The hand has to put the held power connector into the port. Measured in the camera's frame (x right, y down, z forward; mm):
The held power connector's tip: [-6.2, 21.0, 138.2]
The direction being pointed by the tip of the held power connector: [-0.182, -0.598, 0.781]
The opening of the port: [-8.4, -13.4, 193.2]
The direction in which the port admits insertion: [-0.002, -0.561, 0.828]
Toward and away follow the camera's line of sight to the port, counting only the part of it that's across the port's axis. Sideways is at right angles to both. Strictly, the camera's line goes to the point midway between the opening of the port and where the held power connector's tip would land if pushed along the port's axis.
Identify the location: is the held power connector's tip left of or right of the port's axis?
right
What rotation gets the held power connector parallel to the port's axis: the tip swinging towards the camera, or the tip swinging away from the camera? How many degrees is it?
3° away
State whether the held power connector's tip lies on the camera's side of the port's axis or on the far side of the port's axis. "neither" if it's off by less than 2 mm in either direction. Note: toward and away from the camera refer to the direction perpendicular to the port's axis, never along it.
camera's side
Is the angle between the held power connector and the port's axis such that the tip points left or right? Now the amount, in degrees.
11° left
